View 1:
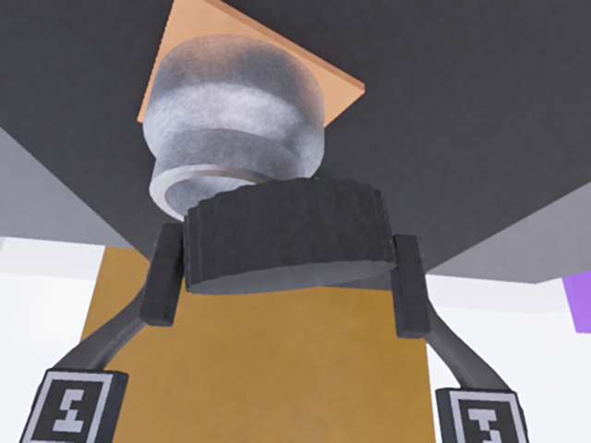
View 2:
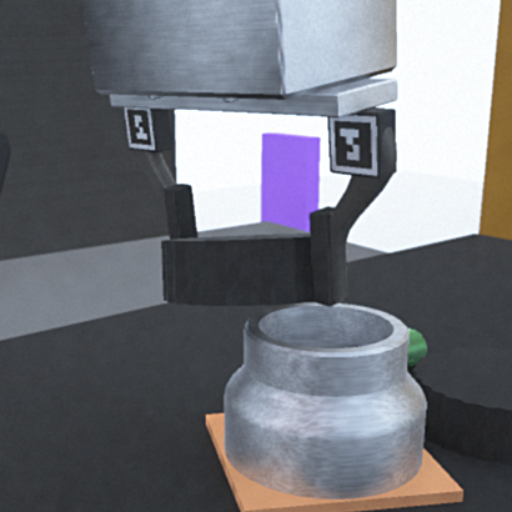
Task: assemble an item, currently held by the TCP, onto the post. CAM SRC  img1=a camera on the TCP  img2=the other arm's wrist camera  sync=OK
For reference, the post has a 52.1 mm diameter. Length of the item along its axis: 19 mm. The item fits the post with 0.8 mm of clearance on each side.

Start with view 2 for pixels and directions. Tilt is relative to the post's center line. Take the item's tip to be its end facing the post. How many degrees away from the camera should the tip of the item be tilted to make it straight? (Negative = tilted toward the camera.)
11.1°
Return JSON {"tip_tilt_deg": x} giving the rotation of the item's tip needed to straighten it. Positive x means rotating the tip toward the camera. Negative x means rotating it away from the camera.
{"tip_tilt_deg": -11.1}
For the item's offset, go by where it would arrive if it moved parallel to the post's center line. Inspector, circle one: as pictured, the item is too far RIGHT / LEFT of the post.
Left
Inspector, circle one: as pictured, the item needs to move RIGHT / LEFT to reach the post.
Right
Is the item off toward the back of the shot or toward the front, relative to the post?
Toward the back
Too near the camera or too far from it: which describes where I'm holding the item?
Too far from it.
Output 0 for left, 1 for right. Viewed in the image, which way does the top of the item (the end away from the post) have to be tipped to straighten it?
1
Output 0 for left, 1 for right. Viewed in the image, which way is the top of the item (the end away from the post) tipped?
0
